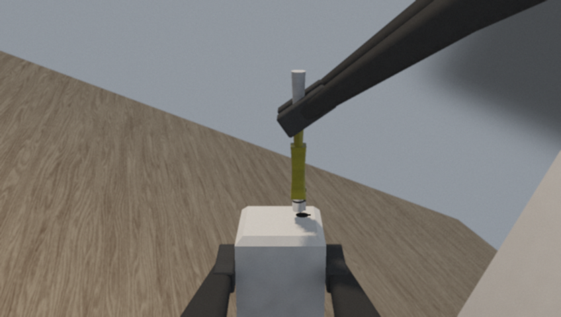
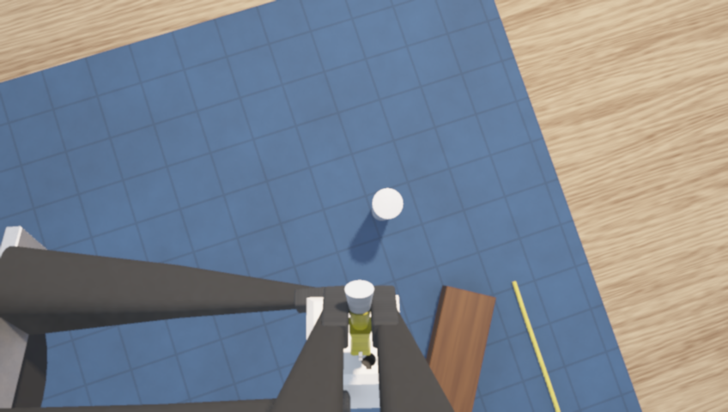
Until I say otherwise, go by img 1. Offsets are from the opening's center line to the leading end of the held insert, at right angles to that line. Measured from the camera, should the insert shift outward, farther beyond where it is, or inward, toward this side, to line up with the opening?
Outward
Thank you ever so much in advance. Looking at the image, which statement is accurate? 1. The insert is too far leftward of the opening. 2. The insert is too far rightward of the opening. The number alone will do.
1
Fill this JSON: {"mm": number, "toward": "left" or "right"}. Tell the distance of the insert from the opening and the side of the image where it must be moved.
{"mm": 1.4, "toward": "right"}
